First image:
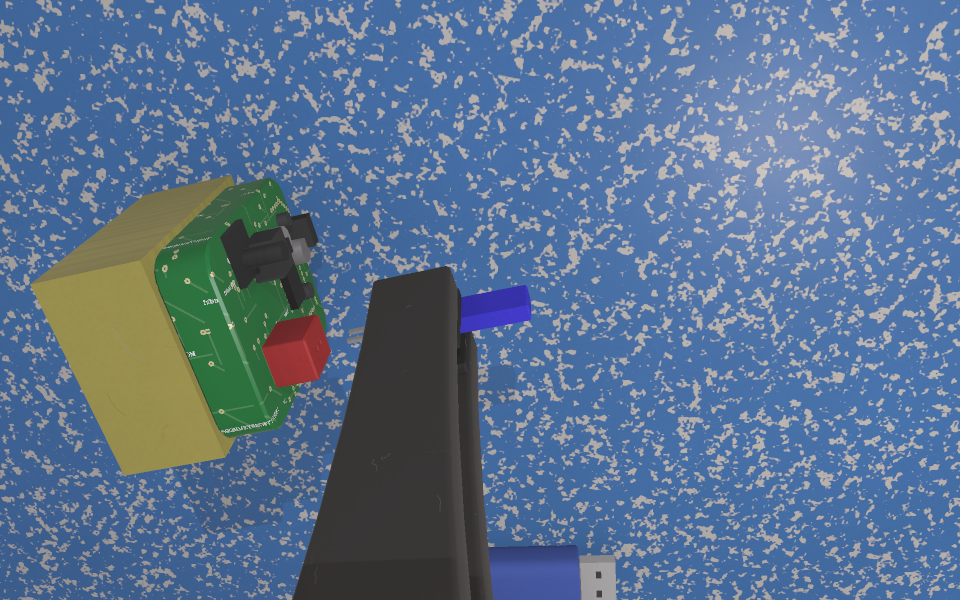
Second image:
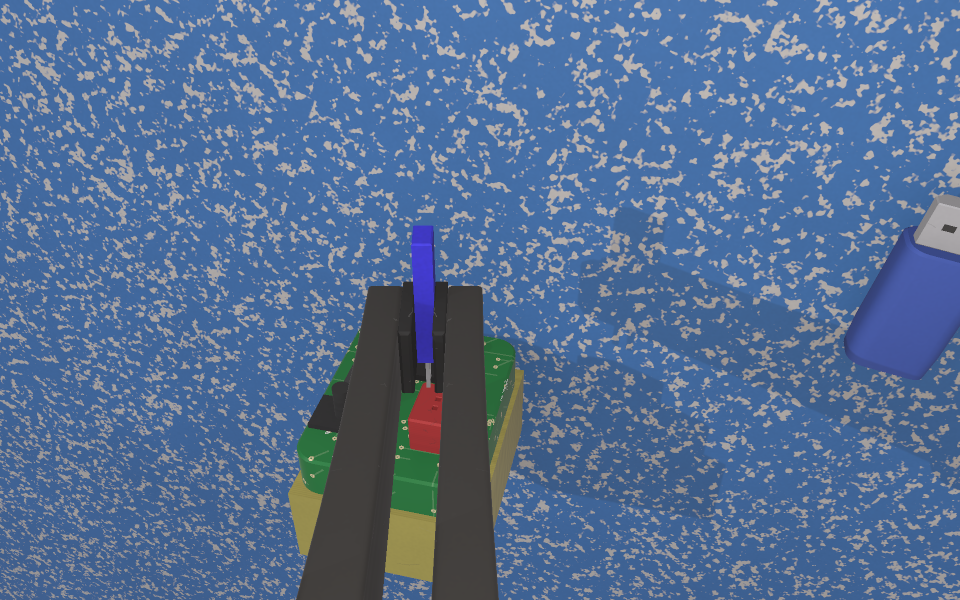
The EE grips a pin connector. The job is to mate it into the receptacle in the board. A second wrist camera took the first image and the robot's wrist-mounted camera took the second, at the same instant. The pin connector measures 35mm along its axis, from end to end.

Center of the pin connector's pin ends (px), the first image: (348, 336)
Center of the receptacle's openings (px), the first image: (318, 346)
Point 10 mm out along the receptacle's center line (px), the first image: (368, 336)
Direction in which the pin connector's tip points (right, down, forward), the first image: [-0.97, 0.19, 0.15]
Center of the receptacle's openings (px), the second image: (436, 403)
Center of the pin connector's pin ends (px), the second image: (428, 381)
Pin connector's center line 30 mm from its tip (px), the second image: (423, 256)
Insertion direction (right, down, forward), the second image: [0.00, 0.79, 0.62]
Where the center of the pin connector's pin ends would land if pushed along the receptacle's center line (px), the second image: (430, 405)
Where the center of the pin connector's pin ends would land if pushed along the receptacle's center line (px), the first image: (315, 343)

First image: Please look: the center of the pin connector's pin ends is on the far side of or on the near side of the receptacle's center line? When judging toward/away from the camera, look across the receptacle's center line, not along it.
Near side

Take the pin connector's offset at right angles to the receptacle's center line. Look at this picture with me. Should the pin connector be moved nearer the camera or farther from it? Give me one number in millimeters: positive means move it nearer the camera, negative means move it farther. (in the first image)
-1.2 mm

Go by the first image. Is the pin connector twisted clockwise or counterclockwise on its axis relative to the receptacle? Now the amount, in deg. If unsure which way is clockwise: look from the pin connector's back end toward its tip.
Counterclockwise, 14°

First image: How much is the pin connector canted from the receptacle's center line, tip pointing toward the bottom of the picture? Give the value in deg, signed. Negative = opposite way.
0

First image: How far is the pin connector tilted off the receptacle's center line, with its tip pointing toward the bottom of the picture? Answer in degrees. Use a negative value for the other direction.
0

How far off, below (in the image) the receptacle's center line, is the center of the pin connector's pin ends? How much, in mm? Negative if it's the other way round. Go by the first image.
-0.7

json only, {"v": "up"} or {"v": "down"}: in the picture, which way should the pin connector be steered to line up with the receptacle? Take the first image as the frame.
{"v": "down"}

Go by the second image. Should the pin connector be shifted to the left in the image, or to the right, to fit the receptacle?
It should be shifted to the right.
